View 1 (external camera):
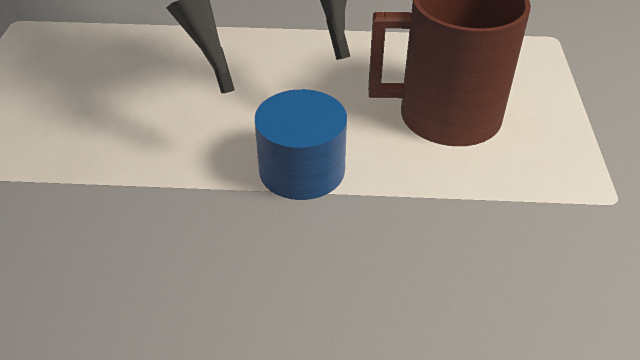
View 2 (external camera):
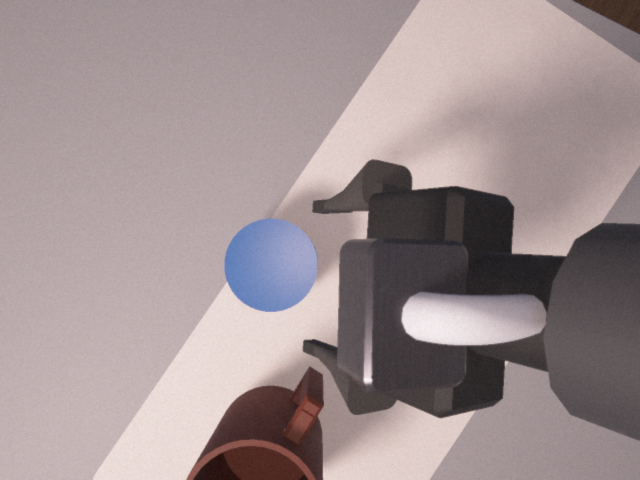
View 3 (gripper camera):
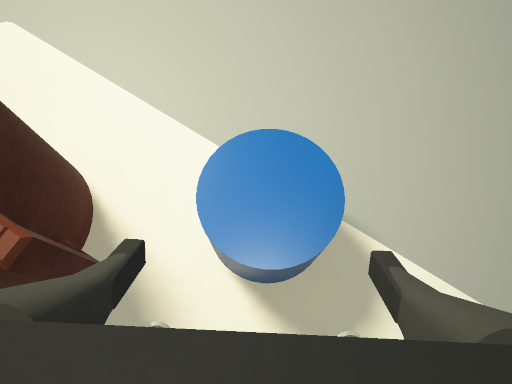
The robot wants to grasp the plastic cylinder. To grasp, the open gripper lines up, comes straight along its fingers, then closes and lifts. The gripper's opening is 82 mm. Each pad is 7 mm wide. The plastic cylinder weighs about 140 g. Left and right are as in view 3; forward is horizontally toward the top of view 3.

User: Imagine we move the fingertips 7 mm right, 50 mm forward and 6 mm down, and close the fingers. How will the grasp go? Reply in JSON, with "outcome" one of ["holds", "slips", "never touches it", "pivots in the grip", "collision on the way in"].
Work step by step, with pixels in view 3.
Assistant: Open fingertips: (177, 137) and (369, 146)
Their height above the table: 59 mm
Way in: clear.
Between the pads: nothing. They close 9 mm short of it.
Answer: {"outcome": "never touches it"}

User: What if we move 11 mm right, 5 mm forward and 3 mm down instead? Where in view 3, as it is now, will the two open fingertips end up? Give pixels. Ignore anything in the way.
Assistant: (177, 240) and (394, 250)
